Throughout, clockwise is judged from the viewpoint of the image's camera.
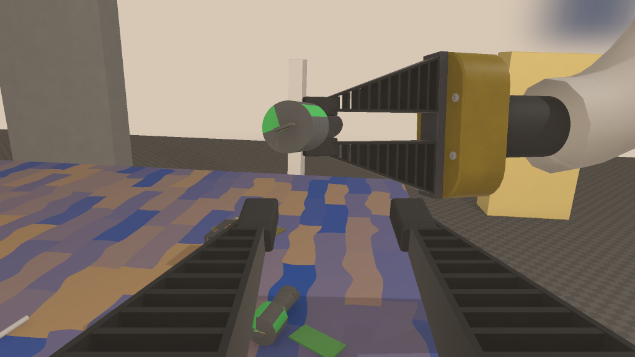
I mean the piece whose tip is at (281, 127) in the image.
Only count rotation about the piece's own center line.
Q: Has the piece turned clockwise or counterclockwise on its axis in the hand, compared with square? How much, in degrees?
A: counterclockwise, 18°
